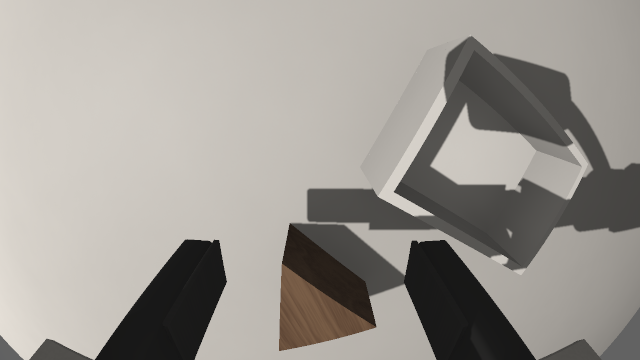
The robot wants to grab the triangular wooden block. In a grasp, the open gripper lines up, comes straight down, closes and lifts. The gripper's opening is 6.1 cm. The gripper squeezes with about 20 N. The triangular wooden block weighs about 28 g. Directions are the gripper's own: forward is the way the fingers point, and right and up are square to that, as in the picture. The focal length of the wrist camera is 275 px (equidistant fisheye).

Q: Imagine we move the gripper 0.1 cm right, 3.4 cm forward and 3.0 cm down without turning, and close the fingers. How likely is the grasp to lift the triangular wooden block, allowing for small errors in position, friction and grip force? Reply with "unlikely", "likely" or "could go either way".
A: could go either way

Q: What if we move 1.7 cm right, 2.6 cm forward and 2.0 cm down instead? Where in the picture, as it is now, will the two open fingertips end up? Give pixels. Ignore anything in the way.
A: (284, 268) and (418, 265)

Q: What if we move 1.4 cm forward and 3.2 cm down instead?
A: (244, 303) and (385, 303)
